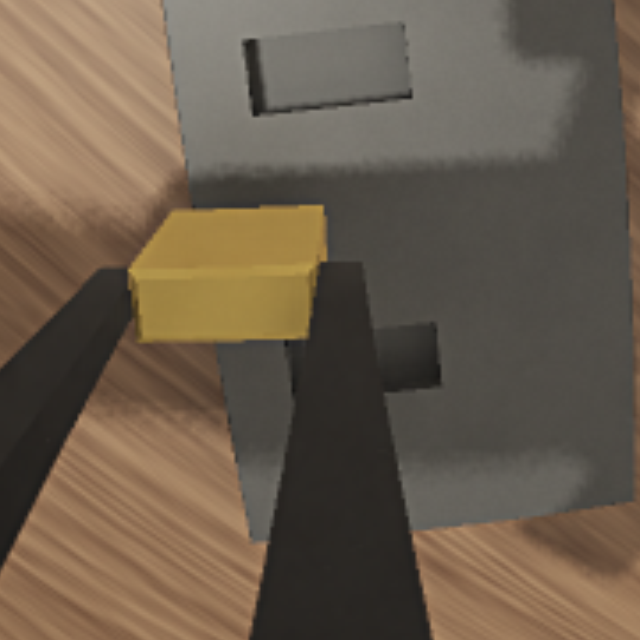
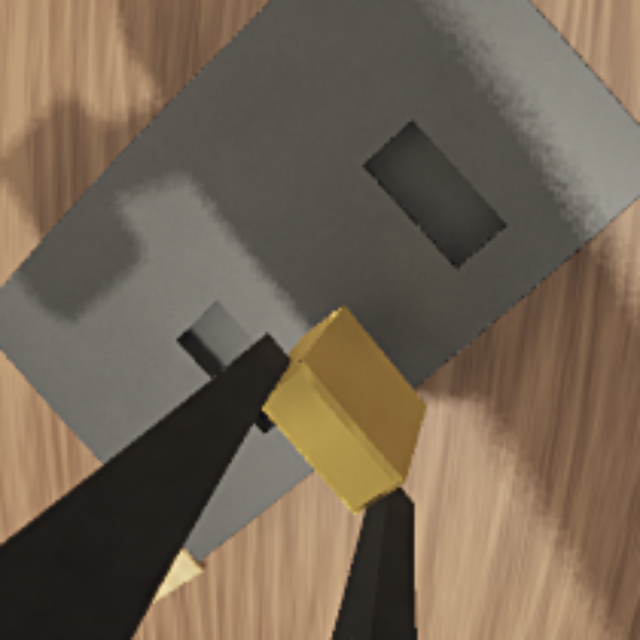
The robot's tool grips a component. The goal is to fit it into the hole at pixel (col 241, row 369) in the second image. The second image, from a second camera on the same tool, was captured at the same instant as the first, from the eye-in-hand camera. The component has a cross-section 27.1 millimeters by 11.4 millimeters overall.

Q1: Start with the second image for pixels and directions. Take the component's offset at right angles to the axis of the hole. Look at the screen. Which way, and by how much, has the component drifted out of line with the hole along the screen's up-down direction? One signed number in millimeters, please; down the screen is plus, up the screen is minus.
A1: -5.7 mm
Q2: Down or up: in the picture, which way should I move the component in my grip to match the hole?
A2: down
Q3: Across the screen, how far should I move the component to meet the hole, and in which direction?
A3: 31.1 mm to the left
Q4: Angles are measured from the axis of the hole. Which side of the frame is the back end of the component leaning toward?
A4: Left
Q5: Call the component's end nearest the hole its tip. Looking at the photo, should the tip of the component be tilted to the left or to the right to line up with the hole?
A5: To the left.
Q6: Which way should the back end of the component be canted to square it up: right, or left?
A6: It should be canted right.
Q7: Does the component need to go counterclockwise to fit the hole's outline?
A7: Yes
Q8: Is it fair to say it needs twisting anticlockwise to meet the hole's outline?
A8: Yes
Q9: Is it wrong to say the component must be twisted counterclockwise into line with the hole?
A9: No
